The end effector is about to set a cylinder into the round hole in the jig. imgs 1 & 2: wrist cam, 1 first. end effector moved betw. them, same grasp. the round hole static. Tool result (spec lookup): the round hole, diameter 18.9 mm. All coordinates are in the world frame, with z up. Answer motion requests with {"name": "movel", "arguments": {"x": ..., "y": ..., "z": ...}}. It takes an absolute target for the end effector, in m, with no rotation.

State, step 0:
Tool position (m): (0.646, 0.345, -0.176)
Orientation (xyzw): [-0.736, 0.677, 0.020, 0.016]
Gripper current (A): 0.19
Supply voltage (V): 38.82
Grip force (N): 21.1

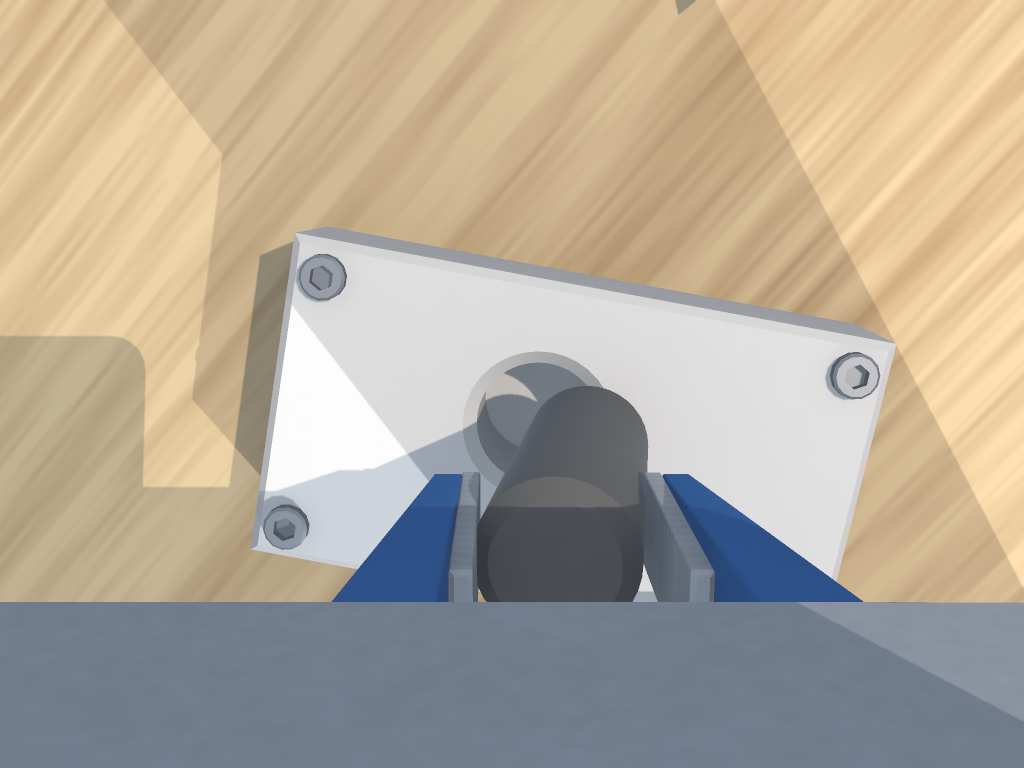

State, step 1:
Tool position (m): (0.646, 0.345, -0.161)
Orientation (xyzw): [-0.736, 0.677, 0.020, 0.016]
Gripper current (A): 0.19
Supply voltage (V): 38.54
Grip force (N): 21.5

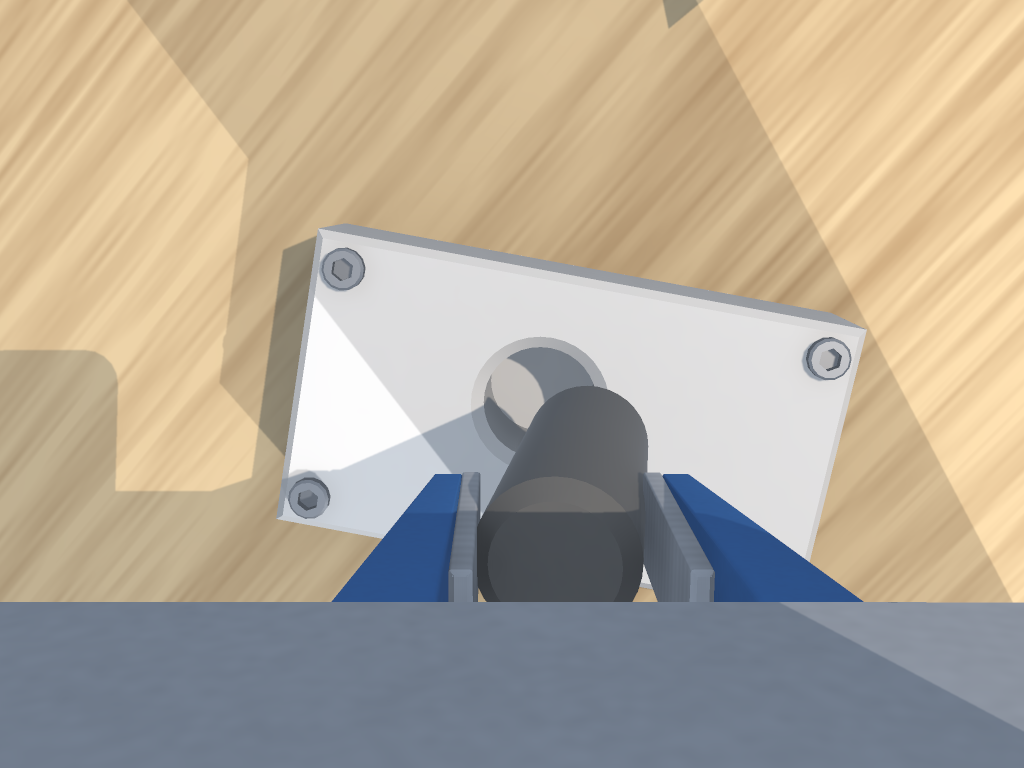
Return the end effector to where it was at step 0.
{"name": "movel", "arguments": {"x": 0.646, "y": 0.345, "z": -0.176}}
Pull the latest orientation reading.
[-0.736, 0.677, 0.020, 0.016]
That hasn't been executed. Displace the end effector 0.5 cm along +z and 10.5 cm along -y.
{"name": "movel", "arguments": {"x": 0.646, "y": 0.240, "z": -0.156}}
